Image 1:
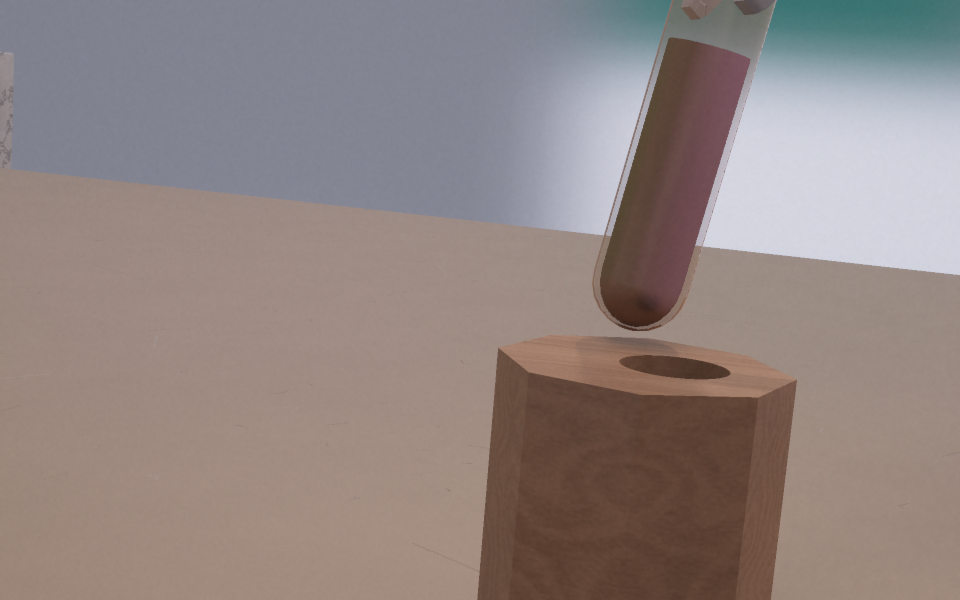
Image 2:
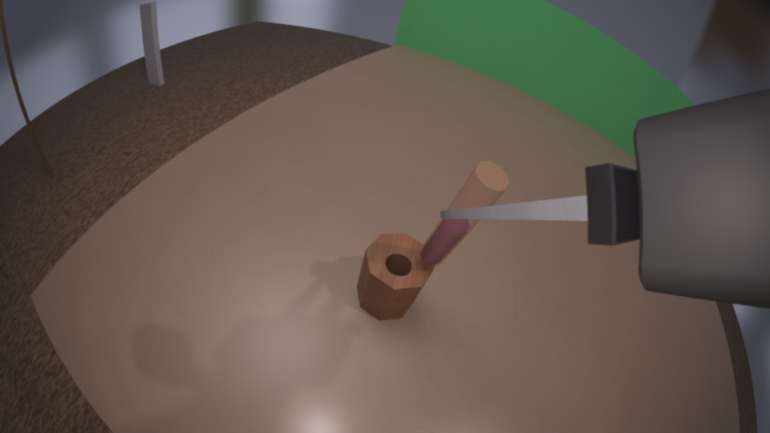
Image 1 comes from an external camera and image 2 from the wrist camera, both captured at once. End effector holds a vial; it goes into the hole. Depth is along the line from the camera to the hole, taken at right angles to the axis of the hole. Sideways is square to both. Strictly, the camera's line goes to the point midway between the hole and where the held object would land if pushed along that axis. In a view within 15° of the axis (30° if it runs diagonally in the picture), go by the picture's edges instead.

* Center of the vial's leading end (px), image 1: [627, 328]
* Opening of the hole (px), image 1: [674, 366]
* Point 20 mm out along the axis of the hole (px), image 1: [685, 260]
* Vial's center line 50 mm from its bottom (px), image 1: [697, 88]
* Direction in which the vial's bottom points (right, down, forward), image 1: [-0.27, 0.95, 0.13]
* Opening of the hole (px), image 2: [398, 264]
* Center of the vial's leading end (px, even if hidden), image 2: [427, 259]
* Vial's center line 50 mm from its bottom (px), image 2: [452, 228]
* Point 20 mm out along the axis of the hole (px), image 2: [405, 249]
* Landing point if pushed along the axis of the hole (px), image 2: [426, 261]
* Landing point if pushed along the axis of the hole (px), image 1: [625, 341]

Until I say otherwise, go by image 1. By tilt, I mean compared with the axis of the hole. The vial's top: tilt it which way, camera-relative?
Toward the camera.

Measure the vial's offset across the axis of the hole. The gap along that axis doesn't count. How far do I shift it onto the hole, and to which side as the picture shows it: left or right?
10 mm to the right

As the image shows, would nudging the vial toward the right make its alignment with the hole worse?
No

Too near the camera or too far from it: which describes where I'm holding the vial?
Too far from it.

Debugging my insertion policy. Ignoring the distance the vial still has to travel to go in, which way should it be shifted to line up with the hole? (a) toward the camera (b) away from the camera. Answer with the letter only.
a

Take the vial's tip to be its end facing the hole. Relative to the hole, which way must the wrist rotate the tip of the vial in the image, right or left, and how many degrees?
Right, 11 degrees

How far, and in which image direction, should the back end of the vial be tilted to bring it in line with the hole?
11° to the left

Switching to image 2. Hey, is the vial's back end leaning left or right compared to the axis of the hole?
Right

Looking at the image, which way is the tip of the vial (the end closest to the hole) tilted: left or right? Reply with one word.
left
